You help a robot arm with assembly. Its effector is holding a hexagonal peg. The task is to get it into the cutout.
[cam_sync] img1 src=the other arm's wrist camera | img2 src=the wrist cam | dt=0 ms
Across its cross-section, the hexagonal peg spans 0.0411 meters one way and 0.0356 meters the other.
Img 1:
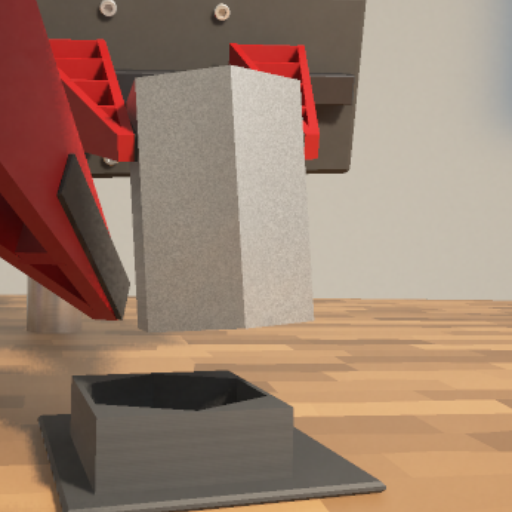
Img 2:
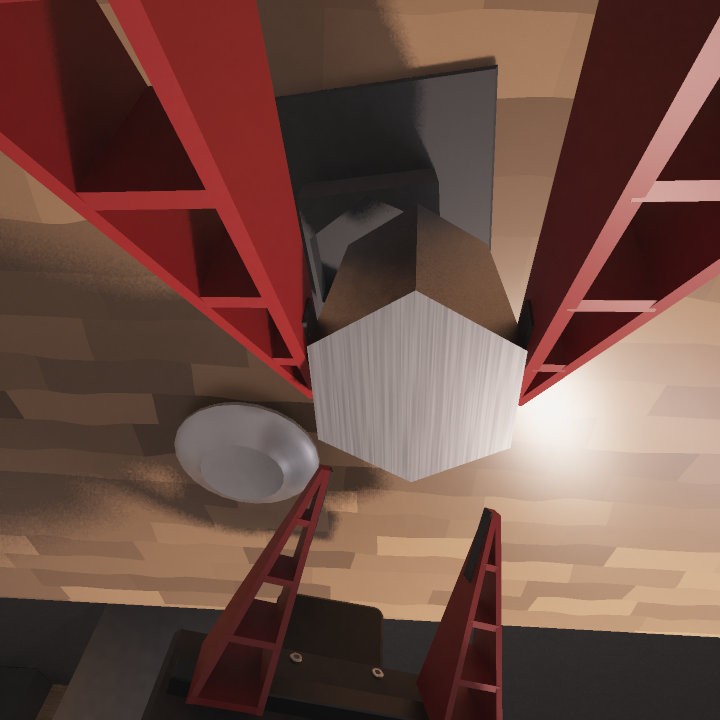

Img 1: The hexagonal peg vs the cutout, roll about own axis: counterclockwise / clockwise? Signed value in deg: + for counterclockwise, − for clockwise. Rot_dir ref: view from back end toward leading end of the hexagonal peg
-5
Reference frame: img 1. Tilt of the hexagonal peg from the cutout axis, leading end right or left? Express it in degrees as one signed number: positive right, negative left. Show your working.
Leading end at (223, 324)
50 mm back along its center line: (211, 101)
If it were straight, that would be at (228, 98)
The difference has a component of 17.5 px left
At about 4.5 px/mm, that's 17.5 / 4.5 = 3.9 mm
Its back end leans asin(3.9 / 50) = 4° that way, so its leading end points right
So: 4
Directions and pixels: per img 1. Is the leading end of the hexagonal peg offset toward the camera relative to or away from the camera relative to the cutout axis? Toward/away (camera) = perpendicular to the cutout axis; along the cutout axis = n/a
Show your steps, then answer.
Img 1: leading end at (223, 324), cutout at (173, 390)
Img 2: leading end at (415, 281), cutout at (375, 265)
Let g be the gap along the axis, d the offset away from img 1's camera, and s the offset to the right in img 1
s ≈ 10.7 mm
In img 1 it looks 14.3 mm out along the axis: 0.98 g + 0.19 d - 0.01 s = 14.3
In img 2 it looks 3.9 mm out along the axis: 0.43 g - 0.9 d + 0.11 s = 3.9
Solving: g = 14.0 mm, d = 3.7 mm
So: Away
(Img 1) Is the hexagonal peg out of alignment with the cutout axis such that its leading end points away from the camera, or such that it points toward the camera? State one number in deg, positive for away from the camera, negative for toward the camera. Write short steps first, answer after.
If it were straight, the hexagonal peg would be seen about 84° from end-on
It's seen about 87° from end-on
Its back end leans 87 - 84 = 3° away from the camera, so its leading end points toward the camera
So: -3
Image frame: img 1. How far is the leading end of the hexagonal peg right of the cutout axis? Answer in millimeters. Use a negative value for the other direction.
10.7
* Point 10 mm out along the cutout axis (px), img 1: (174, 344)
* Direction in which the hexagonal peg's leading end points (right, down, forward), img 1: [0.06, 1.00, -0.03]
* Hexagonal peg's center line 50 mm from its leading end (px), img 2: (413, 392)
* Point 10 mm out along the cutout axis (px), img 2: (374, 281)
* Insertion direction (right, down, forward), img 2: [0.04, -0.60, 0.80]
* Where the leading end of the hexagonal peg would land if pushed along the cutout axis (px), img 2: (413, 260)
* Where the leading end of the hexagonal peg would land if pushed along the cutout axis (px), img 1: (221, 387)
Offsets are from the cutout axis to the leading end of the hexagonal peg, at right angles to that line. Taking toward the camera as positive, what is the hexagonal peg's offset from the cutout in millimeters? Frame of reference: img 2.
1.2 mm
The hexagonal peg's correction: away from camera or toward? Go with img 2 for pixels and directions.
Away from the camera.
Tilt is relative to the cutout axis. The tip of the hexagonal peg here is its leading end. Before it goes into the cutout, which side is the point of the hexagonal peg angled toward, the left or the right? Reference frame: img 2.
It's angled toward the right.
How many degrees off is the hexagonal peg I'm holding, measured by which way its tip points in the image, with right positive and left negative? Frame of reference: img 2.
4°
